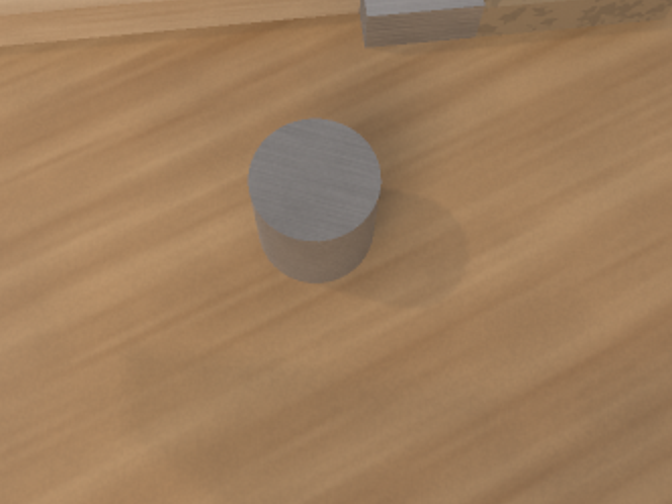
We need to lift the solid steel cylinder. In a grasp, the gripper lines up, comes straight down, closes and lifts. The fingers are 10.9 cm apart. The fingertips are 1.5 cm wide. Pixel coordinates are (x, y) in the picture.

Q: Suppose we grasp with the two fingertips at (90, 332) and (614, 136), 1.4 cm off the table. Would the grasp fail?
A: No.
